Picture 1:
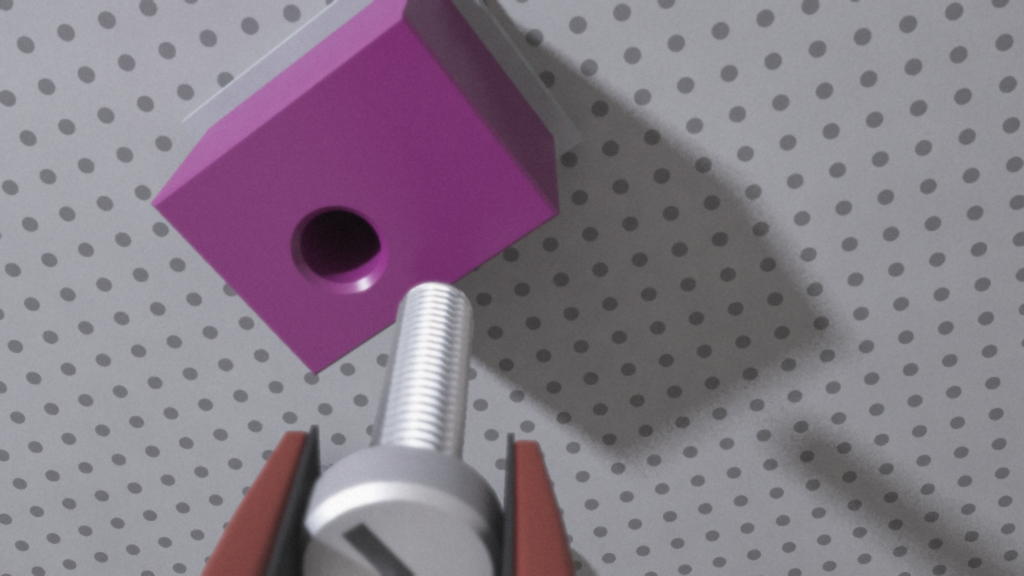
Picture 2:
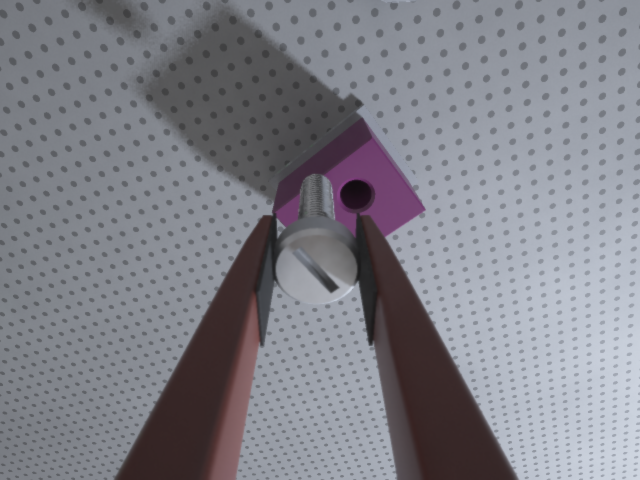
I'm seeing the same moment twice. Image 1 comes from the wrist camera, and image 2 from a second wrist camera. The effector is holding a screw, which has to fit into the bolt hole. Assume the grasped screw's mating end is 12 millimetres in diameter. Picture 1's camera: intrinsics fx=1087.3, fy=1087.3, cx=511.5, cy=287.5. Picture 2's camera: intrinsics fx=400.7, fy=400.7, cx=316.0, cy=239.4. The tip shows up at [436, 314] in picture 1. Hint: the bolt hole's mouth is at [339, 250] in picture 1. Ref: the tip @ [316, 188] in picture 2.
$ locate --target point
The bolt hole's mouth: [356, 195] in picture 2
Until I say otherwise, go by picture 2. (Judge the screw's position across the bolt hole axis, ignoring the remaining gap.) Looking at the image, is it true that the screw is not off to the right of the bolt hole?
Yes

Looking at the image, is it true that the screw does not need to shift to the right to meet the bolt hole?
No

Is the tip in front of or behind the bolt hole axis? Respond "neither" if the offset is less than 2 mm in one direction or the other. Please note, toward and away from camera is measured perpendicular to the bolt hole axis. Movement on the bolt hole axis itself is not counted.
in front

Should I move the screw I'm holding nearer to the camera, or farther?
I should move it farther.

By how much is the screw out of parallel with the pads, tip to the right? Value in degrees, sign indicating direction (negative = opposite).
0.0

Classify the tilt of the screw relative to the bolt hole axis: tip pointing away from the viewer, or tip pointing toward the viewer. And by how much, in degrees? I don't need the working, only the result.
0.0°
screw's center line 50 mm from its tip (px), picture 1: [405, 524]
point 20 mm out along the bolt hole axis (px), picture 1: [318, 311]
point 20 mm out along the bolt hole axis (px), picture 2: [360, 216]
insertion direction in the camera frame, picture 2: [0.00, -0.47, 0.88]
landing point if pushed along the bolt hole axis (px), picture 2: [316, 180]
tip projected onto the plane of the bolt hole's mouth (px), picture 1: [439, 290]

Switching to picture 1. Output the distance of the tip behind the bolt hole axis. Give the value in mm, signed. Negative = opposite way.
2.8

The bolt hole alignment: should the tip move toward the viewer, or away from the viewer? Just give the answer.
toward
